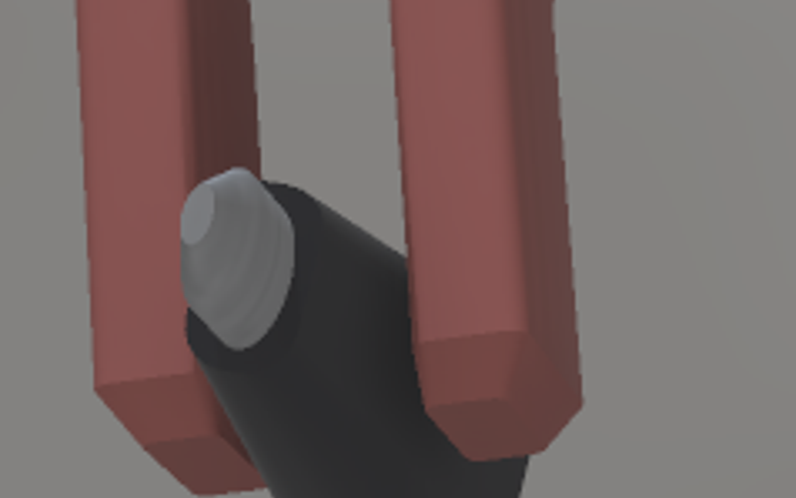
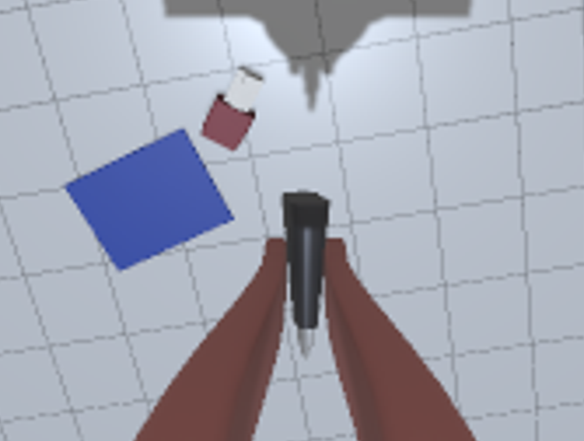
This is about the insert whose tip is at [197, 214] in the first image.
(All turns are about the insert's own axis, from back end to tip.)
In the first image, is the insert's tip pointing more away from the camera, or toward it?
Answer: Toward
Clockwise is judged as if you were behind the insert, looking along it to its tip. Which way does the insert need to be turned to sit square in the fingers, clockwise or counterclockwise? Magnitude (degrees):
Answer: 18.2 degrees clockwise
